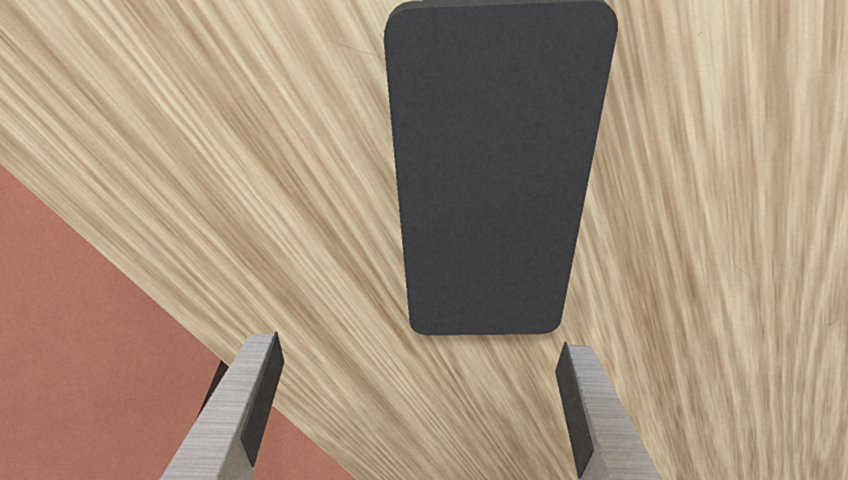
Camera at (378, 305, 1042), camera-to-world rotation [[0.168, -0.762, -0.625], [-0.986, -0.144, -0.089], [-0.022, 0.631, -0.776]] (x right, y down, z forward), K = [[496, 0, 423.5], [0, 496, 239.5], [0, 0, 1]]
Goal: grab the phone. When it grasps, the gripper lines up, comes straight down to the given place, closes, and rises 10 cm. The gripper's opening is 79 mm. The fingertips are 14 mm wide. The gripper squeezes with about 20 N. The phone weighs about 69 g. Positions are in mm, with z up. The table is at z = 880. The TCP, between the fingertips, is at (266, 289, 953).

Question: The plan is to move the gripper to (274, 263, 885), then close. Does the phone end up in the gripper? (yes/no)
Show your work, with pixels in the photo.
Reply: Open fingertips: (392, 200) and (598, 207)
Their height above the table: 5 mm
Way in: clear.
The fingers overlap it by 4 mm from their tips.
Width at the pads: 69 mm
Once gripped, the pads press on it head-on.
Weight: about 69 g
Center of mass: (489, 203), 0 mm horizontally from the middle of where it's gripped
The pads can hold that.
Answer: yes
